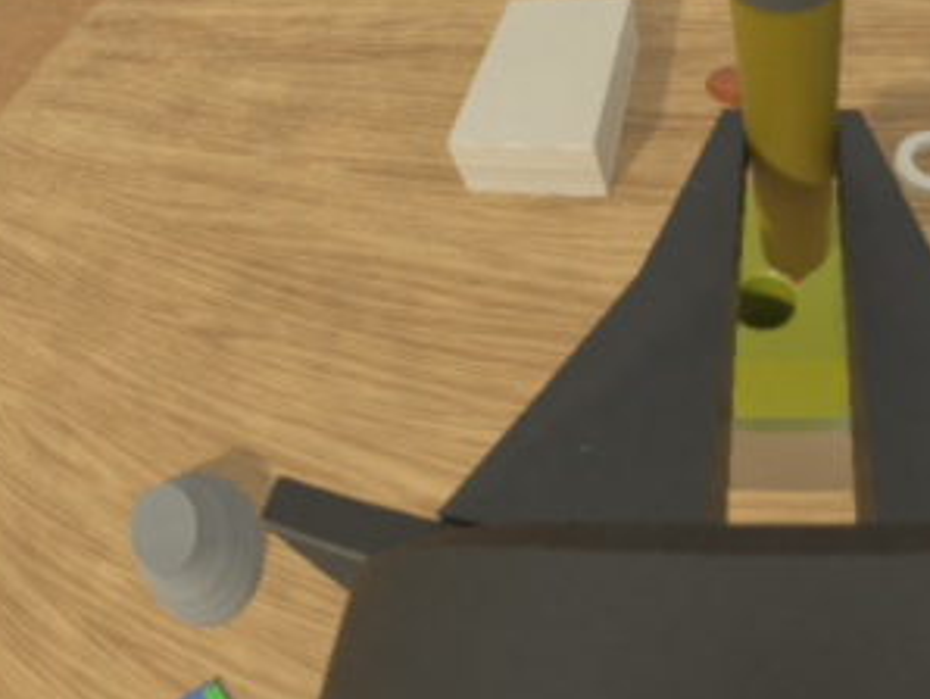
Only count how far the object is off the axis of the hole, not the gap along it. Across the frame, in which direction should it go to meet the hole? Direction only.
left
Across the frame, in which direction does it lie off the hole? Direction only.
right
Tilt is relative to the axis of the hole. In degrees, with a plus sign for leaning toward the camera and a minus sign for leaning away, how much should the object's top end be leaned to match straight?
-10.8°
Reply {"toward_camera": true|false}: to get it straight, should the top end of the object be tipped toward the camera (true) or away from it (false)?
{"toward_camera": false}
